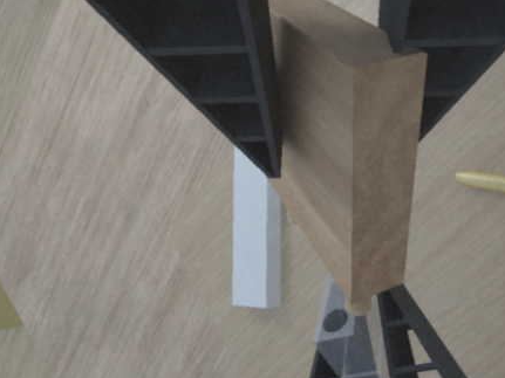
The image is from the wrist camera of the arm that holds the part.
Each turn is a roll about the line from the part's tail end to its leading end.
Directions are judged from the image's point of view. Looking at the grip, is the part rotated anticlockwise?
yes

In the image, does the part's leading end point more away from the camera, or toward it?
away
